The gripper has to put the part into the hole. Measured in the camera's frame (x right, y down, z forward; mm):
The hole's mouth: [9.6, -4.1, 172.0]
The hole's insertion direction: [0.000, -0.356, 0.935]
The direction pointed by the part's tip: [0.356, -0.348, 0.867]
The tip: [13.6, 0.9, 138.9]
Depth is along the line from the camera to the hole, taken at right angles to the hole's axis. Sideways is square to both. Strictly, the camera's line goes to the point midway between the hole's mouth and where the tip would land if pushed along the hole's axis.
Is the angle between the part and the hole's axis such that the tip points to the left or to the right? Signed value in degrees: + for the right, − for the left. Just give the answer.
20.6

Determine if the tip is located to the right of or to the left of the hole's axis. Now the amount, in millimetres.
5.4 mm right

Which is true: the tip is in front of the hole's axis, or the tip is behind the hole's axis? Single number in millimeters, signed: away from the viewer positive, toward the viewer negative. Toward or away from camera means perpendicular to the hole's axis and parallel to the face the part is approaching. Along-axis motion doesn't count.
-6.1
